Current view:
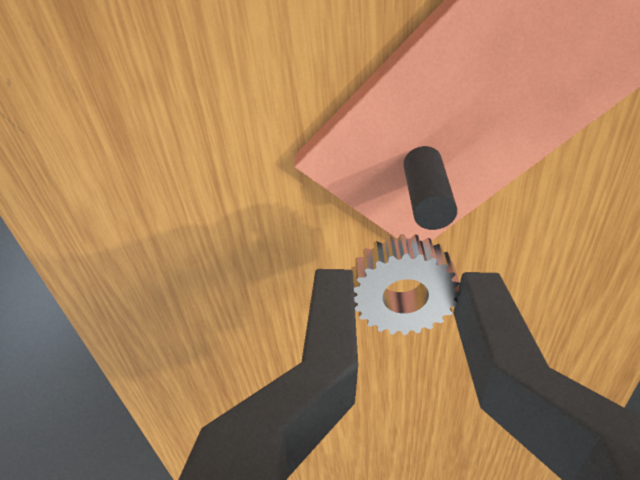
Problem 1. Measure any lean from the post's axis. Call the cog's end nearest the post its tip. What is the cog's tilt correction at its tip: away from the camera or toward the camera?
The tip needs 6° toward the camera.

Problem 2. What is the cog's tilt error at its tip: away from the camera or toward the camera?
The tip is off by 6° away from the camera.

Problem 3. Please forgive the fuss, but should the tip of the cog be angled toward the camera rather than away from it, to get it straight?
Yes

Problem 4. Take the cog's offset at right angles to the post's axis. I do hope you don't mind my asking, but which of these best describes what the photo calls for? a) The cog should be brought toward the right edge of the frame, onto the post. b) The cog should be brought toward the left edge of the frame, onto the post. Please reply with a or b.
a

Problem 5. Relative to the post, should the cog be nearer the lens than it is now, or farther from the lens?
Nearer

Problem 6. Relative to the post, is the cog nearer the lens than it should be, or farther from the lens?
Farther
